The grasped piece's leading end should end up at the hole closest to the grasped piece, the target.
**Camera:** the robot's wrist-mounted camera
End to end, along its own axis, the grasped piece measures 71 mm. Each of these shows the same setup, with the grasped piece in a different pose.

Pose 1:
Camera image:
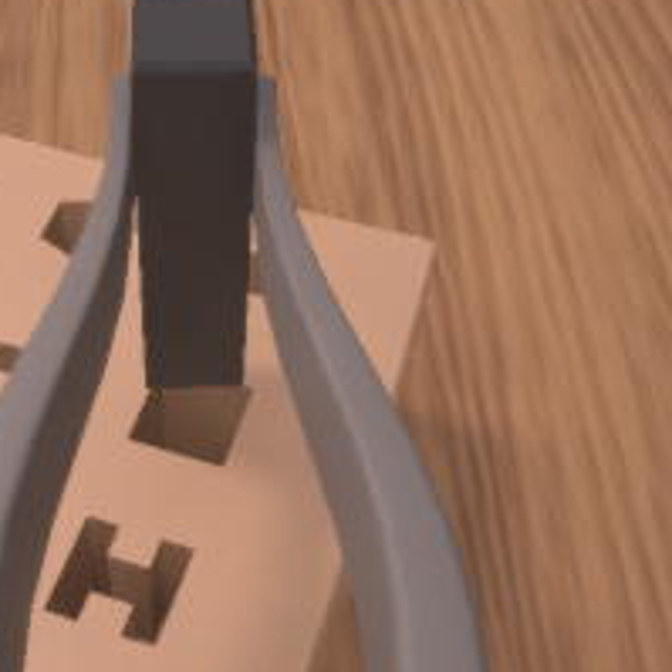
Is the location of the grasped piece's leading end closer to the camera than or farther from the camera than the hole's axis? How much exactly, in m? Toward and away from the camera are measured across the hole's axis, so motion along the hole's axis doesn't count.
Farther, 0.004 m
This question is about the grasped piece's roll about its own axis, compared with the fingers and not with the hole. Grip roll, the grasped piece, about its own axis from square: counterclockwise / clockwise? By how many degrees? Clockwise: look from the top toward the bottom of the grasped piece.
Counterclockwise, 1°

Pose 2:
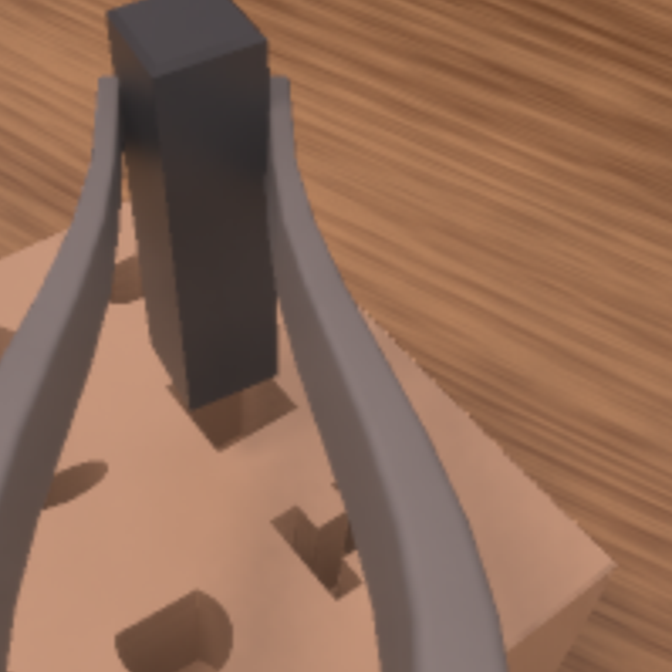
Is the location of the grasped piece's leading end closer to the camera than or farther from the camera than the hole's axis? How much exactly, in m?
Closer, 0.006 m
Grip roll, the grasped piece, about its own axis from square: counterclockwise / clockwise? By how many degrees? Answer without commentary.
Counterclockwise, 25°

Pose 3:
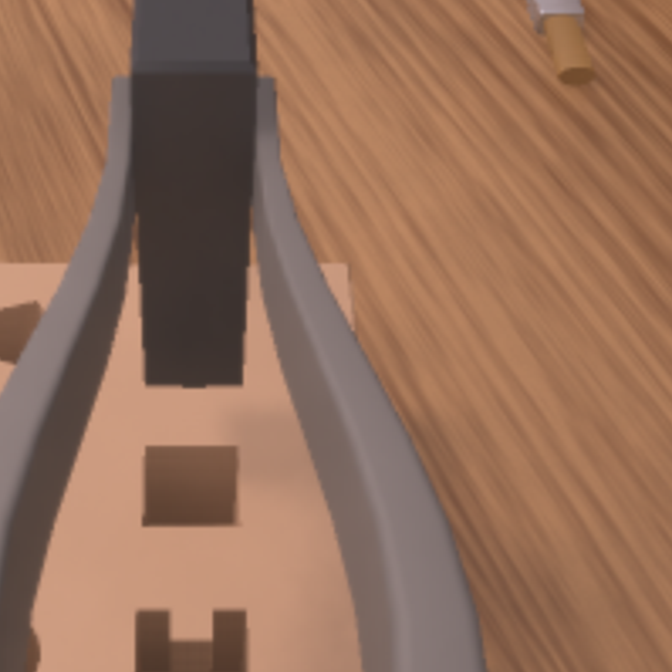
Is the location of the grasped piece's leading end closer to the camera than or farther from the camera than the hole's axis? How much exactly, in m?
Farther, 0.010 m
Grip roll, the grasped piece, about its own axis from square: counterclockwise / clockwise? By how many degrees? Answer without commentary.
0°

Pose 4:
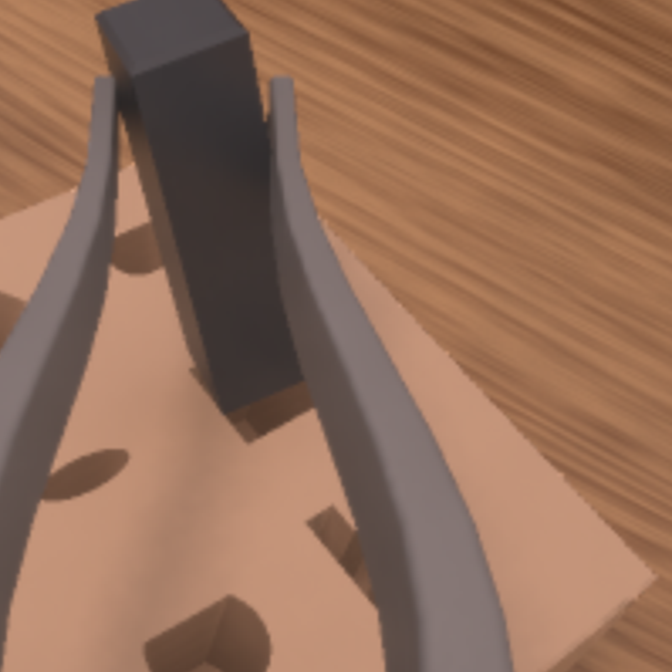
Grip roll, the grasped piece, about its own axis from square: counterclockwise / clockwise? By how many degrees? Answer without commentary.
Counterclockwise, 21°

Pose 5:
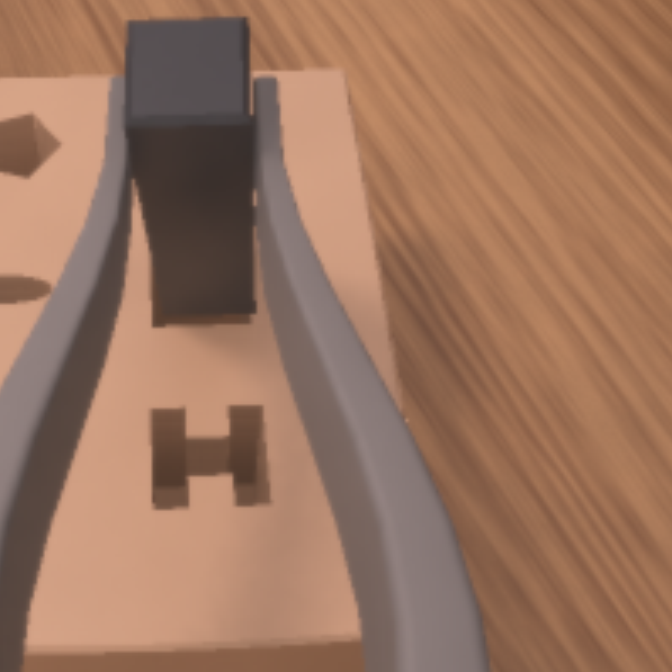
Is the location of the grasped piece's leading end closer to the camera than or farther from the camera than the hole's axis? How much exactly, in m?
0.000 m
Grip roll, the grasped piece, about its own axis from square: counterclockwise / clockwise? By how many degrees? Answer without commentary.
0°

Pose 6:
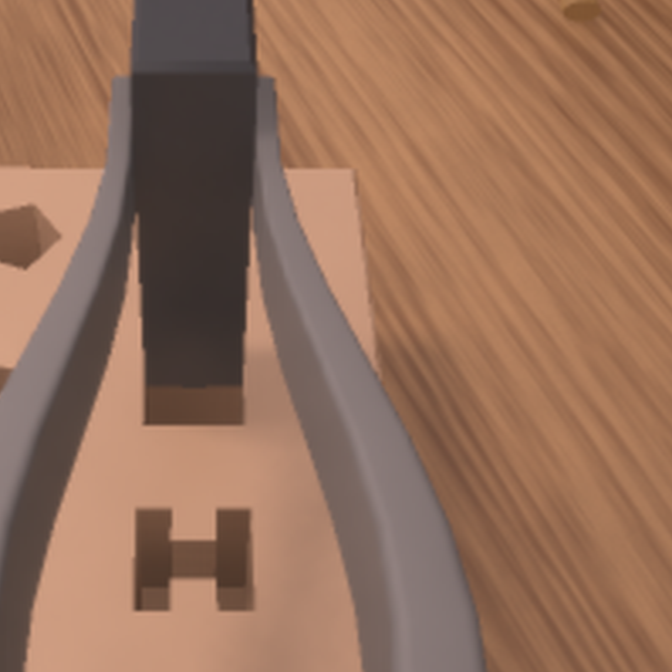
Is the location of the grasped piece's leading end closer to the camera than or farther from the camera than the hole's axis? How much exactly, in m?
0.000 m
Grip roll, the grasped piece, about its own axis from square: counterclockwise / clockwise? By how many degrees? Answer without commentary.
0°

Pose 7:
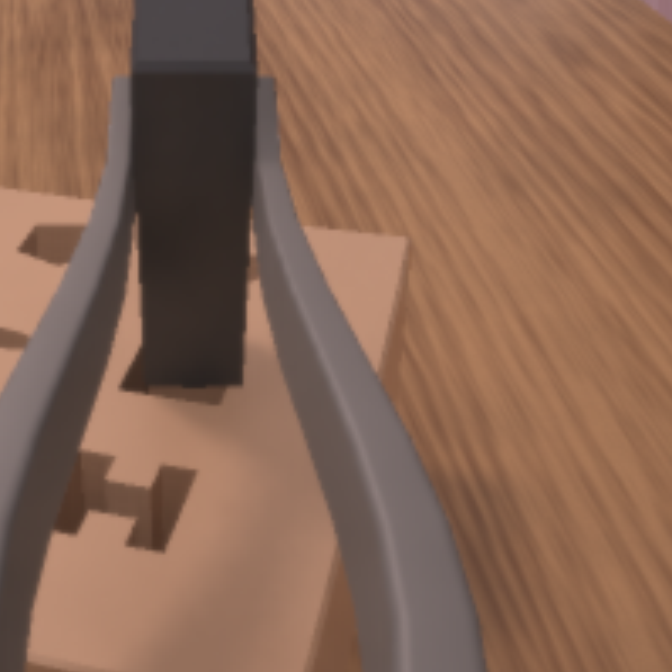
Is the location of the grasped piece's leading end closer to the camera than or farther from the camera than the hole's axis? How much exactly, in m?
Farther, 0.001 m
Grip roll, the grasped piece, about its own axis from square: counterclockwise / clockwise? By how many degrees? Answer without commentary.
0°

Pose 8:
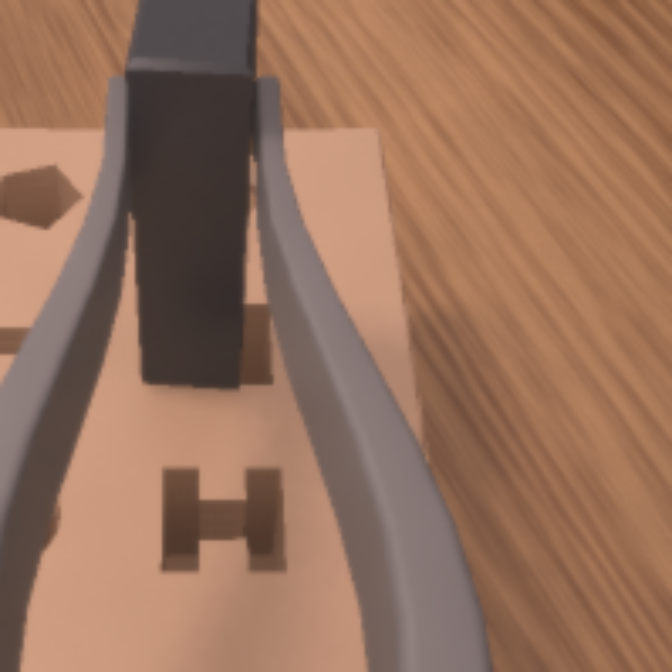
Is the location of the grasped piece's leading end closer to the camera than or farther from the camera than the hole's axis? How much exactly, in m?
Closer, 0.003 m
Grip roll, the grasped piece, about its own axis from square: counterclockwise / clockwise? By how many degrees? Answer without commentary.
Clockwise, 5°
